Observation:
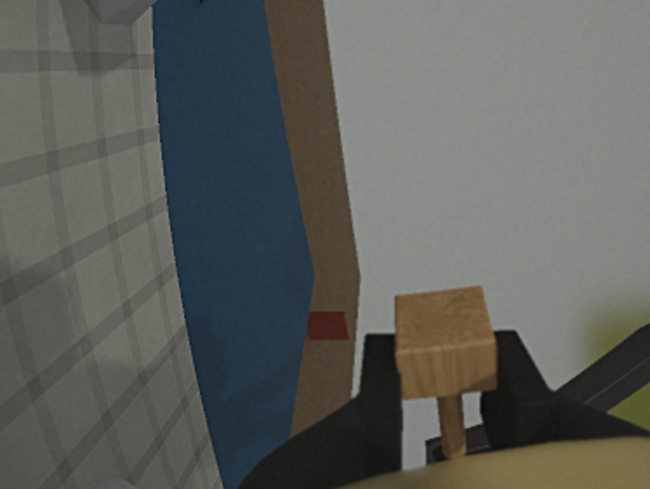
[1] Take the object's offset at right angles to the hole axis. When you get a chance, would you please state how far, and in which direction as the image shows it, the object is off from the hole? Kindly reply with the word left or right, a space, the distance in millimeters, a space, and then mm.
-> right 2.2 mm

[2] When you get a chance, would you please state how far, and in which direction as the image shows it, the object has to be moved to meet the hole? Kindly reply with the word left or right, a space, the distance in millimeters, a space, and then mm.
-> left 2.2 mm

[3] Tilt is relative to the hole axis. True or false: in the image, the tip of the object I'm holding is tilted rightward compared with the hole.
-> True

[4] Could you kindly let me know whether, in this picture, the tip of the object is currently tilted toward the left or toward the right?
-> The tip is tilted toward the right.
